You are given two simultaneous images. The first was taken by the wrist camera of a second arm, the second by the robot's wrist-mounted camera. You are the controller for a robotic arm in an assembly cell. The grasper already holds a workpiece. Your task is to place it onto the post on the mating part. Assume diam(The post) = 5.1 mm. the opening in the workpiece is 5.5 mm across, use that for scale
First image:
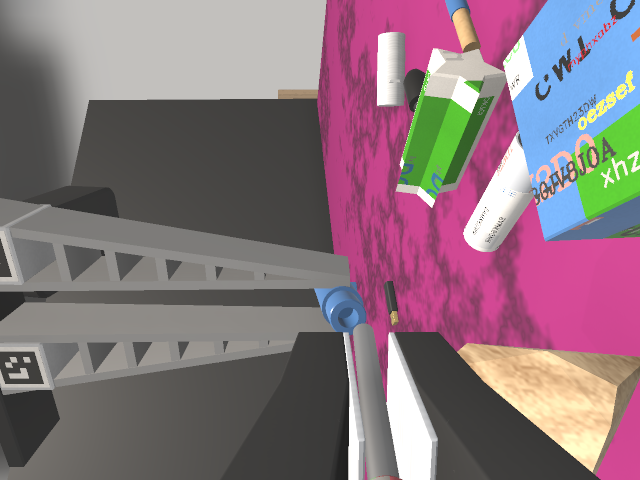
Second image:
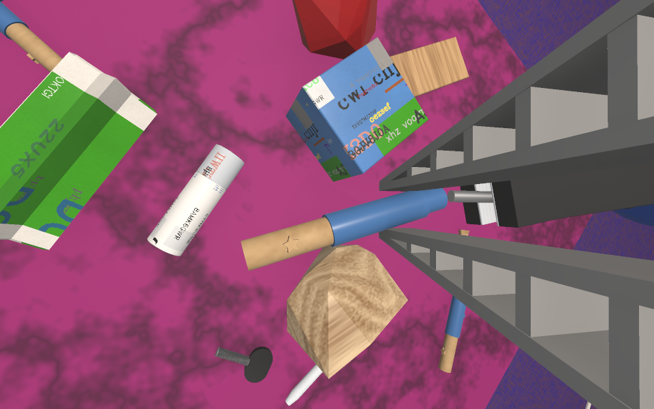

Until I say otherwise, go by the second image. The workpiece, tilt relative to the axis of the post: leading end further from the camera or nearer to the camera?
Further

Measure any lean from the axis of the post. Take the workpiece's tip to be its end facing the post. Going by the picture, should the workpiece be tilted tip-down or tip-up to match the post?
tip-down

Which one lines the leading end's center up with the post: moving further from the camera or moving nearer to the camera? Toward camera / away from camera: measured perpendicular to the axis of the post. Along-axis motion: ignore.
Further

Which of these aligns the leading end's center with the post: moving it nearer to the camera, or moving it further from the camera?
Further

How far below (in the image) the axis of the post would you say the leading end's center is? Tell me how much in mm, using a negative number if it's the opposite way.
0.5

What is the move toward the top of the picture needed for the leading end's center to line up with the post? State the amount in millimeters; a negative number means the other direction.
0.5

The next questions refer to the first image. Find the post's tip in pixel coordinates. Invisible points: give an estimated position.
[363, 332]

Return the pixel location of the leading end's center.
[348, 317]

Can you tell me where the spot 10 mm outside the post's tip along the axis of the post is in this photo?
[360, 310]

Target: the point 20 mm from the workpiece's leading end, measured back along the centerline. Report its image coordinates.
[338, 298]

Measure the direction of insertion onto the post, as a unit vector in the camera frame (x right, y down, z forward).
[-0.01, 0.37, -0.93]

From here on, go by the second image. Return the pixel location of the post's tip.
[450, 196]

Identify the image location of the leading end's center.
[439, 197]

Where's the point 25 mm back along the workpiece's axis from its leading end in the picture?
[386, 213]

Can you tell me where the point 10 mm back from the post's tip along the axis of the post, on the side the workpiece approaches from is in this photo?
[429, 195]

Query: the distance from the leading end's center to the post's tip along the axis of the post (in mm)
7.6 mm

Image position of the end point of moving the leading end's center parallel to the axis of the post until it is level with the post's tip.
[455, 197]

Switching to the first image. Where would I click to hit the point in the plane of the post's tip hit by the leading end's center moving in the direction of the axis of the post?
[349, 334]
